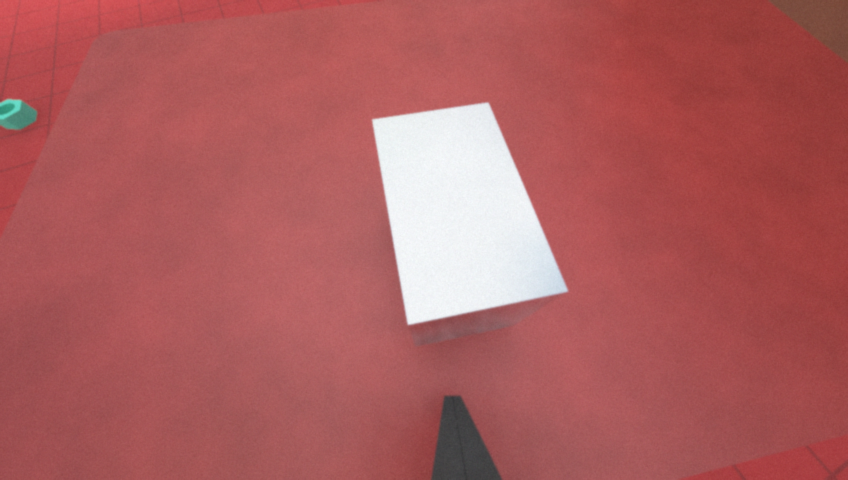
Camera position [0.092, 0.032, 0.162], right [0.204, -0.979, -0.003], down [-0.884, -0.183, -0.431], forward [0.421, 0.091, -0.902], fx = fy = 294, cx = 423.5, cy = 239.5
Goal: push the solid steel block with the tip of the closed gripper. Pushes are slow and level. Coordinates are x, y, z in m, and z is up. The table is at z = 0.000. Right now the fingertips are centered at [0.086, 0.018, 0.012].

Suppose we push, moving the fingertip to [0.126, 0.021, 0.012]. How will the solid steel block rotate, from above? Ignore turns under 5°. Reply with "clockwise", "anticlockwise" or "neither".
neither
